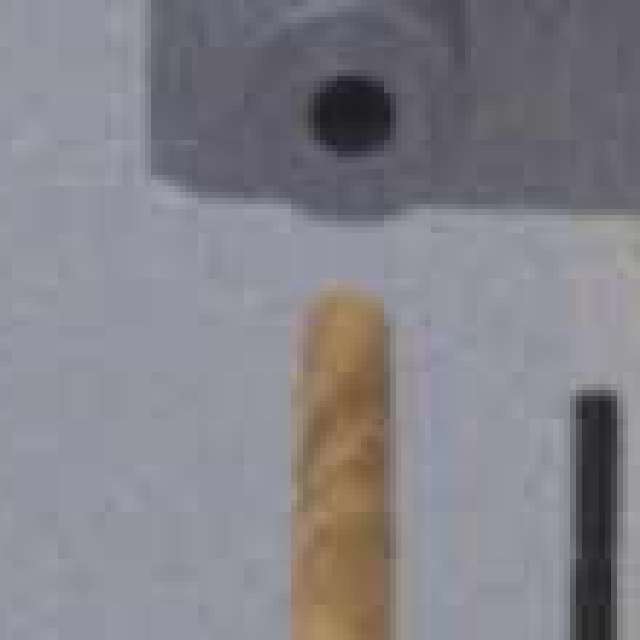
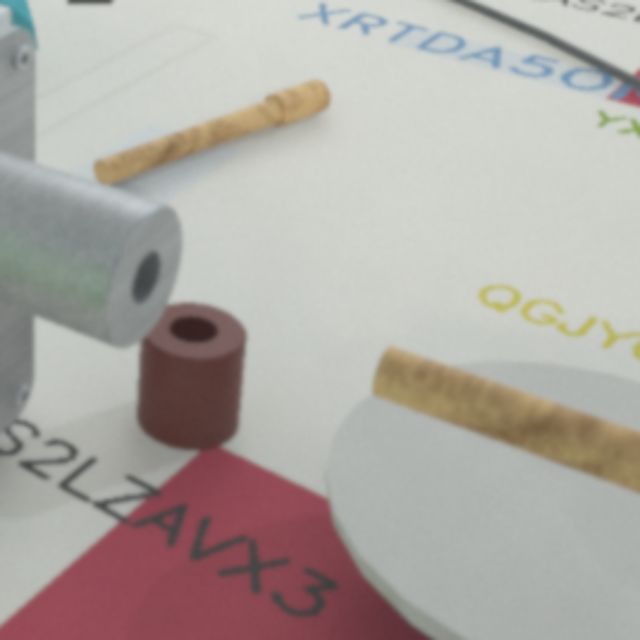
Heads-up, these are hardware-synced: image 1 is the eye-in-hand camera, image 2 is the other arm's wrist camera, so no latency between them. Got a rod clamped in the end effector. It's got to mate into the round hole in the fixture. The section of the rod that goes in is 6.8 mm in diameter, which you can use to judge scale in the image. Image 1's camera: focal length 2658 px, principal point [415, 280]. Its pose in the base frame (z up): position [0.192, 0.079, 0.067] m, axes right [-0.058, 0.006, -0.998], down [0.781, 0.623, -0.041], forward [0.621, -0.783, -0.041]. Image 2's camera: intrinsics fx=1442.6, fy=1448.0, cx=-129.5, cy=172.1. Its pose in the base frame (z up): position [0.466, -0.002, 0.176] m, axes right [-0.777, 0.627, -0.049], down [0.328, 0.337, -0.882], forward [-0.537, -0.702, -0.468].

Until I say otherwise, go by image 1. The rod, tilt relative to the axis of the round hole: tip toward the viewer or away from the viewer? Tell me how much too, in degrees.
0 degrees

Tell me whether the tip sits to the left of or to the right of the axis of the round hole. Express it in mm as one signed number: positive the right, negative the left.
0

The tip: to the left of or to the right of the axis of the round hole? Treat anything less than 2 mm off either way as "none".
none

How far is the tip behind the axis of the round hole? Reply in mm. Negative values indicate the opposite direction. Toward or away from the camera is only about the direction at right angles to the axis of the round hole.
2

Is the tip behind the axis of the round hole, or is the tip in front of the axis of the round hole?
Behind

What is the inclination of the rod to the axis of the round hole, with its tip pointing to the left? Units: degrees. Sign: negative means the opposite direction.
0

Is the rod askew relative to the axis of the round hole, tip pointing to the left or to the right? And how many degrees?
0 degrees
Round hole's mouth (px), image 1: [353, 116]
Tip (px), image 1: [347, 328]
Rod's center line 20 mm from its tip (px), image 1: [345, 461]
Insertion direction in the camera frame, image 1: [-0.02, -0.46, 0.89]
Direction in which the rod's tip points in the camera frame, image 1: [-0.02, -0.46, 0.89]
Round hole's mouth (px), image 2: [146, 277]
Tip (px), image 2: [383, 370]
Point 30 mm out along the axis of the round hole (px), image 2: [346, 348]
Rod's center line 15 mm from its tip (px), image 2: [502, 413]
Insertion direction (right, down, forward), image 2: [-0.77, -0.27, 0.58]
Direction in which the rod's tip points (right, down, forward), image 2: [-0.77, -0.27, 0.58]
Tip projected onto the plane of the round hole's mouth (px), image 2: [138, 283]
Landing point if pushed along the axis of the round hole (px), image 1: [349, 140]
